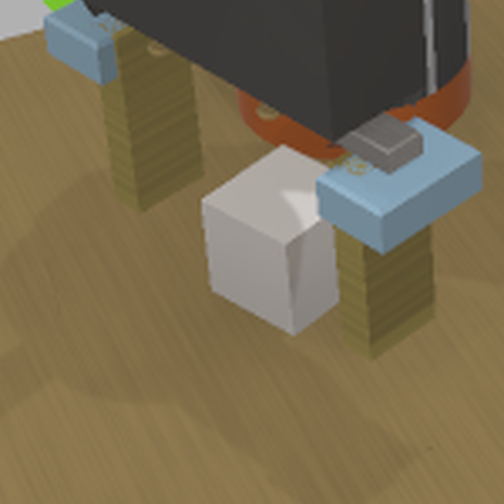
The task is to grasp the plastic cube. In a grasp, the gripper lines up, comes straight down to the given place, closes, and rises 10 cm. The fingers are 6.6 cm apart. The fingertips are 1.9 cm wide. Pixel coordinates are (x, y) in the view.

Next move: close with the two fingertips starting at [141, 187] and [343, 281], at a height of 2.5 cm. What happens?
It's held firmly, and lifts cleanly.
